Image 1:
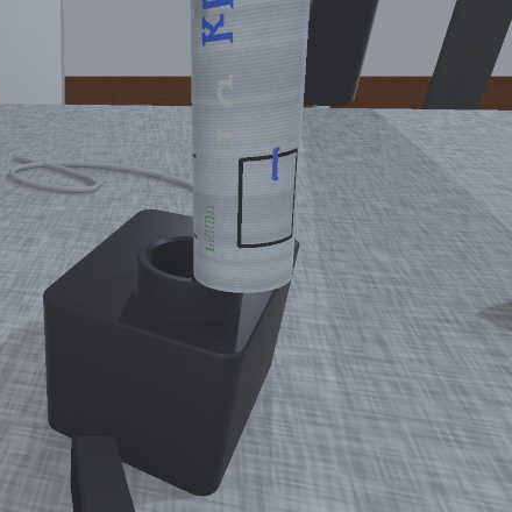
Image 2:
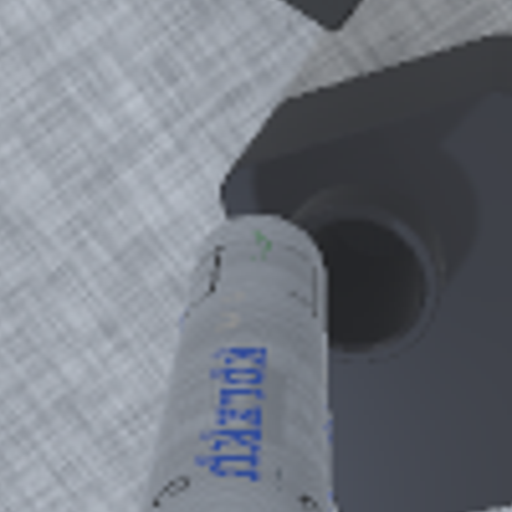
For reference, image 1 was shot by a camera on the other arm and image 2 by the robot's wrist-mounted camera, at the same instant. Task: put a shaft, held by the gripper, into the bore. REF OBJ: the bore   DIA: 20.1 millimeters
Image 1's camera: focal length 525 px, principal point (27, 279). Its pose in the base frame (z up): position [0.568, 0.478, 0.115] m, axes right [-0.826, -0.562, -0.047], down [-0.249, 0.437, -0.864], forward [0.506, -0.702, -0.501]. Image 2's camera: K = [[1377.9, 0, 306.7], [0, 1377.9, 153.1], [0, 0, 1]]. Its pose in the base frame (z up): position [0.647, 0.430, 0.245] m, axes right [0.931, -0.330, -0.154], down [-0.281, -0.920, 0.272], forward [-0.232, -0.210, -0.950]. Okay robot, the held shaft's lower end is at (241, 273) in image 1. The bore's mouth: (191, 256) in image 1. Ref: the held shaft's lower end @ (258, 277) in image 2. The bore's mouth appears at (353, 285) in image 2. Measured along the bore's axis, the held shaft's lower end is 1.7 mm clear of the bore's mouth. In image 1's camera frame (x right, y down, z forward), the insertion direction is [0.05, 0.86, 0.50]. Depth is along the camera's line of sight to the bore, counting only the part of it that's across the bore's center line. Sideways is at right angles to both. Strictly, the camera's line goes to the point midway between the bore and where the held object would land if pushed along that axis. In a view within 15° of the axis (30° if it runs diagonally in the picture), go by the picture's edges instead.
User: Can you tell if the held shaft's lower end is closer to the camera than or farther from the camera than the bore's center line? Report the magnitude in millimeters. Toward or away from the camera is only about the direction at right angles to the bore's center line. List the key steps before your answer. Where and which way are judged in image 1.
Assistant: Image 1: tip at (241, 273), bore at (191, 256)
Image 2: tip at (258, 277), bore at (353, 285)
Let g be the gap along the axis, d the offset away from image 1's camera, and s the offset to the right in image 1
s ≈ 11.2 mm
In image 1 it looks -2.7 mm out along the axis: 0.89 g + 0.45 d - 0.02 s = -2.7
In image 2 it looks -13.8 mm across the axis (right is positive): 0.76 d - 0.65 s = -13.8
Solving: g = 1.6 mm, d = -8.6 mm
Answer: 8.6 mm closer

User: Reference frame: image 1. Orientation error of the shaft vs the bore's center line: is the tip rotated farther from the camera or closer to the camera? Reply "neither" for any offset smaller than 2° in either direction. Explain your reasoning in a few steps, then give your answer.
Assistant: If it were straight, the shaft would be seen about 62° from end-on
It's seen about 67° from end-on
Its tail end leans 67 - 62 = 5° farther from the camera, so its tip points closer to the camera
Answer: closer

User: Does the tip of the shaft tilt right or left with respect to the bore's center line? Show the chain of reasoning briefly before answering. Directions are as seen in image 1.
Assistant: Tip at (241, 273)
50 mm back along its center line: (247, 19)
If it were straight, that would be at (287, 16)
The difference has a component of 39.3 px left
At about 6.19 px/mm, that's 39.3 / 6.19 = 6.3 mm
Its tail end leans asin(6.3 / 50) = 7° that way, so its tip points right
Answer: right

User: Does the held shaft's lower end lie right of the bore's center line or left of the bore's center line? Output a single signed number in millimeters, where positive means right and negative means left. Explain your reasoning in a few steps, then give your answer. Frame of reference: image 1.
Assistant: Tip at (241, 273), bore at (191, 256)
Gap along the axis ≈ 1.7 mm
Pushed straight in, it lands at (240, 280)
Its miss has a component of 51.7 px right
Scale that way ≈ 4.63 px/mm
Offset = 51.7 / 4.63 = 11.2 mm
Answer: +11.2
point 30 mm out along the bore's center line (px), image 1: (207, 129)
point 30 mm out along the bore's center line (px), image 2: (325, 371)
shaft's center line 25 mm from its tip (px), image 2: (252, 346)
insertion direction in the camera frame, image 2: [0.15, -0.27, 0.95]
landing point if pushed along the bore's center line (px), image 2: (260, 273)
